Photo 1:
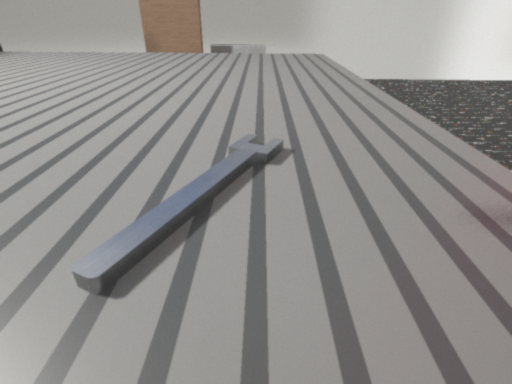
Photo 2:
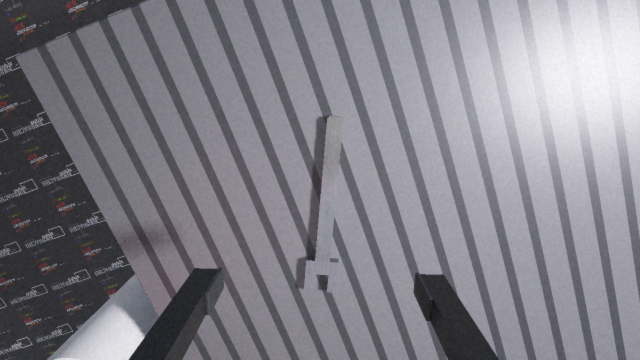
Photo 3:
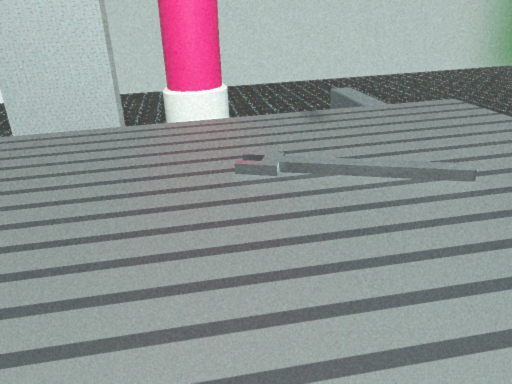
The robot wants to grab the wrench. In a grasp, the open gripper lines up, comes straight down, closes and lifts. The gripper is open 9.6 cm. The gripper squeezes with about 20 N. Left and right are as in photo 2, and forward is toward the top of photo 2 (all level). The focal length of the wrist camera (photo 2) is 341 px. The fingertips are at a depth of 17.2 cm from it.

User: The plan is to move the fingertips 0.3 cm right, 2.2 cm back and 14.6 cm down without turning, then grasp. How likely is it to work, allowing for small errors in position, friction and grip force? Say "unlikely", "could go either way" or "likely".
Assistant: unlikely

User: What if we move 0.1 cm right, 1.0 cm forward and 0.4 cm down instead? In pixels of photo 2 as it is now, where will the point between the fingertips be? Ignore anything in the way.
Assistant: [321, 257]

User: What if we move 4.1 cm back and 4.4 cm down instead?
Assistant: [319, 299]

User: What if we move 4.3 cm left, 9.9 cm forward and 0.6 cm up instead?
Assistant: [213, 74]

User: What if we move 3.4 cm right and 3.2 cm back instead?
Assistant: [384, 333]

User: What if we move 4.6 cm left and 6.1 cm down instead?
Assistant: [252, 231]

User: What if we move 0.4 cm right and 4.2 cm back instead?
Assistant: [326, 350]

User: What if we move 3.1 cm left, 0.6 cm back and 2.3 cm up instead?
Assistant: [247, 318]
